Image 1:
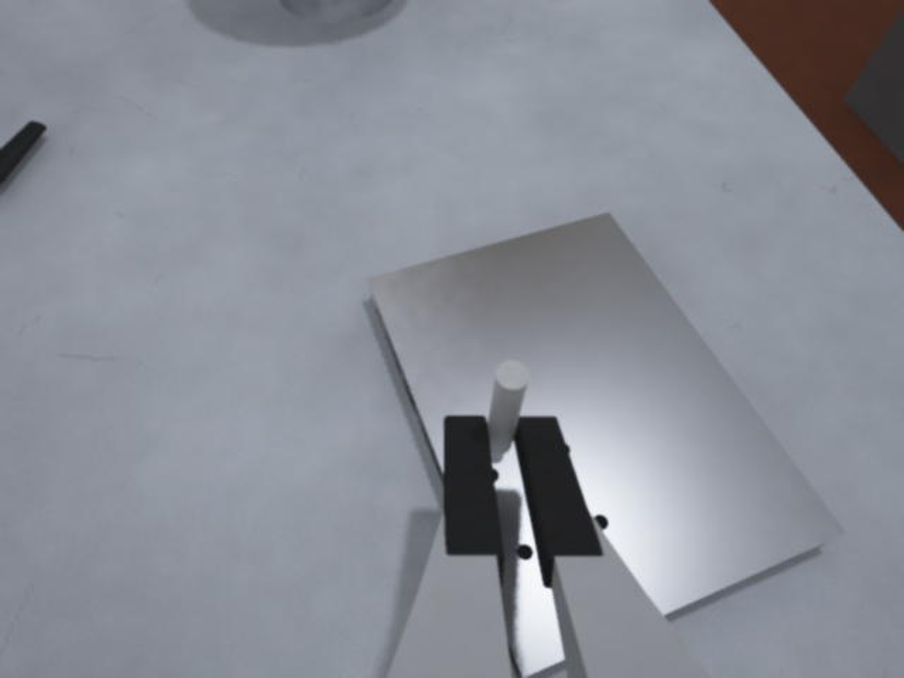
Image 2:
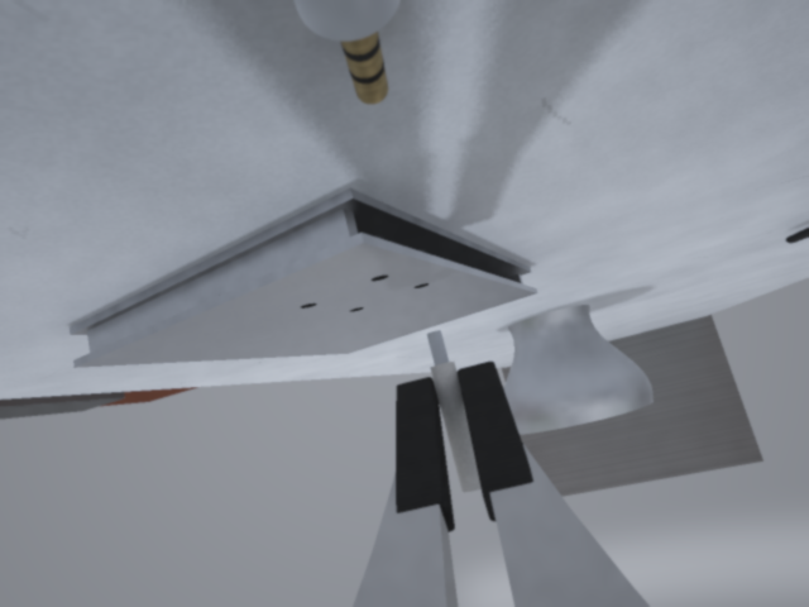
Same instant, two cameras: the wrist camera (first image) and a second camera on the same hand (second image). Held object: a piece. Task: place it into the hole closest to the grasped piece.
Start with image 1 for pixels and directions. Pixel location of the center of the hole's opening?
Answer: [491, 475]
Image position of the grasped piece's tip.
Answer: [495, 456]
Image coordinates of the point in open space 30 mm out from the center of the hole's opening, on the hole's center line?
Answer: [503, 422]
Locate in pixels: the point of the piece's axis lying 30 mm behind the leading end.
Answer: [508, 394]
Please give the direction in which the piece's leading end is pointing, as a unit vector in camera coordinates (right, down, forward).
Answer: [-0.01, 0.55, 0.84]
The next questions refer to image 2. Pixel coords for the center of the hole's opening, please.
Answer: [421, 286]
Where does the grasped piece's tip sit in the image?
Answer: [433, 332]
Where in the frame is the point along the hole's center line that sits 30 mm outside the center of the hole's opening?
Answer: [452, 406]
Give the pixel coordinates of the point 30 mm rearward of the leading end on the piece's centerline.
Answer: [466, 456]
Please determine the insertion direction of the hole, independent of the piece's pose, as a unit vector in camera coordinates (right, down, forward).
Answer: [-0.24, -0.96, 0.18]
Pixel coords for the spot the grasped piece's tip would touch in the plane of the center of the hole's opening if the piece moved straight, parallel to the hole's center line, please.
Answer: [421, 285]
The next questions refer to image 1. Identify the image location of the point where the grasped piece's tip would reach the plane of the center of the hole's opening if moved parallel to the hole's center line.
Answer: [491, 475]
